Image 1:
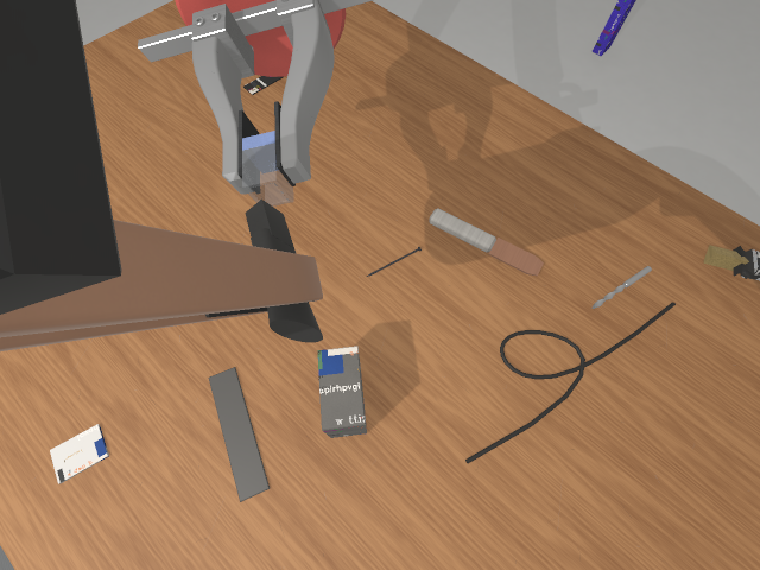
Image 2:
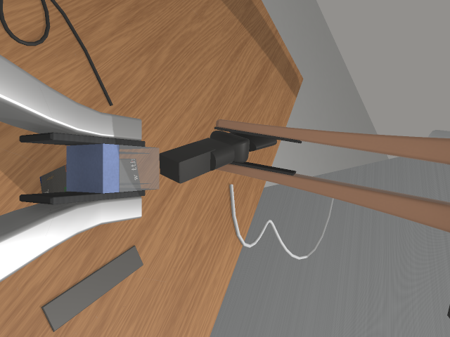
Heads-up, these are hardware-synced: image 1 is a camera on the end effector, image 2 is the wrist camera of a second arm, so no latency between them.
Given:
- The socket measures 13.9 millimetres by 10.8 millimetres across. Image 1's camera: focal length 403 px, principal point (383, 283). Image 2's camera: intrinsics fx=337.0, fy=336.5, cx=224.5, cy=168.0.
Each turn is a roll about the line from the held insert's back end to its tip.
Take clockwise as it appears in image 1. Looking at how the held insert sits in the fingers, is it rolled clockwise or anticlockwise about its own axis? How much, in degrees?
anticlockwise, 7°
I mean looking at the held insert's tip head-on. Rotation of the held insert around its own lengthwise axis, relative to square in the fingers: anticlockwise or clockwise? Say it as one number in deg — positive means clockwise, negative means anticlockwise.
+7
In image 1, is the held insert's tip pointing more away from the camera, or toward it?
away
